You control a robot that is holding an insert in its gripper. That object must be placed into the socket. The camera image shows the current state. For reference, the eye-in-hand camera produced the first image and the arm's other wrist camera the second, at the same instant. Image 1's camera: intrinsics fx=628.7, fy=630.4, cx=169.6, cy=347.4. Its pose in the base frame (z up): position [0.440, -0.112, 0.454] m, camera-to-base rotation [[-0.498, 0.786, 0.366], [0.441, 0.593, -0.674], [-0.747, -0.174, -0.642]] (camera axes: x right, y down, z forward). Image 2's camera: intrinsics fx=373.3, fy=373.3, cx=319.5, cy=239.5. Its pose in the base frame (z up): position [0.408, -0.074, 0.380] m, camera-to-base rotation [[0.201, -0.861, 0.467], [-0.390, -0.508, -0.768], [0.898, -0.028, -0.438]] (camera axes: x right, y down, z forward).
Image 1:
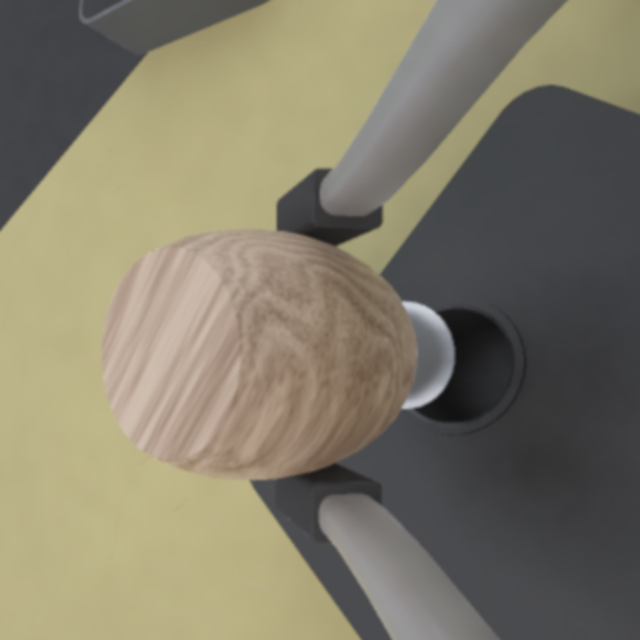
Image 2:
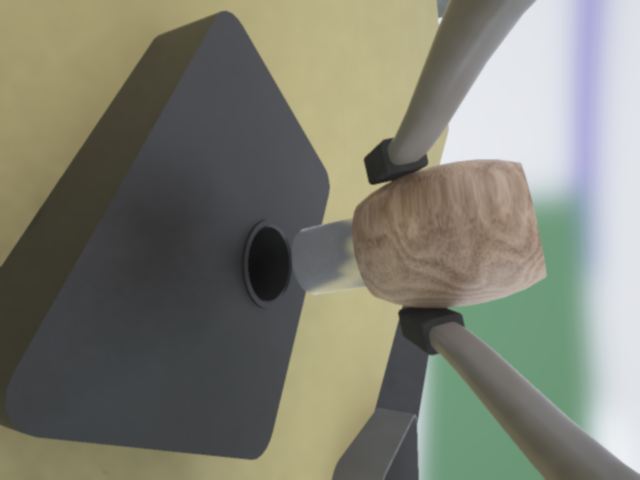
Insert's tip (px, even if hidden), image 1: (403, 355)
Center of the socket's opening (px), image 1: (448, 364)
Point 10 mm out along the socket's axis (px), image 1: (429, 358)
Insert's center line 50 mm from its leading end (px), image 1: (273, 354)
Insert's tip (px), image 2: (308, 261)
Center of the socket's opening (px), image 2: (272, 263)
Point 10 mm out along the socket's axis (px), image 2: (293, 263)
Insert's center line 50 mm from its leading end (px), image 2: (436, 237)
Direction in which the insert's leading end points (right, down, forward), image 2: [-0.87, 0.19, 0.45]
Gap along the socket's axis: 14 mm
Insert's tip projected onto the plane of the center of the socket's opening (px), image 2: (278, 261)
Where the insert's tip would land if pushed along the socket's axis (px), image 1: (431, 364)

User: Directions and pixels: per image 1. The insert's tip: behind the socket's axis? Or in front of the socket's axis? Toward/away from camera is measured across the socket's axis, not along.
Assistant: Behind

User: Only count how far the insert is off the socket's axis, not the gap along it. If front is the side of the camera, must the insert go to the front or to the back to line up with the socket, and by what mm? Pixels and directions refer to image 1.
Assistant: To the front, 4 mm.

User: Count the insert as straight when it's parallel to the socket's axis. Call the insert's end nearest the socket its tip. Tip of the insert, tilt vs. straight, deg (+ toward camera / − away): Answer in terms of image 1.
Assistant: -3°

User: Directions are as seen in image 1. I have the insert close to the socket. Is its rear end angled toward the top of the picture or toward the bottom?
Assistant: Bottom

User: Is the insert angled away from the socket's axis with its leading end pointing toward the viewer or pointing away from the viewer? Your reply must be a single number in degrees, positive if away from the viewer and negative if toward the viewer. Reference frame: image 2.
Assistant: 2
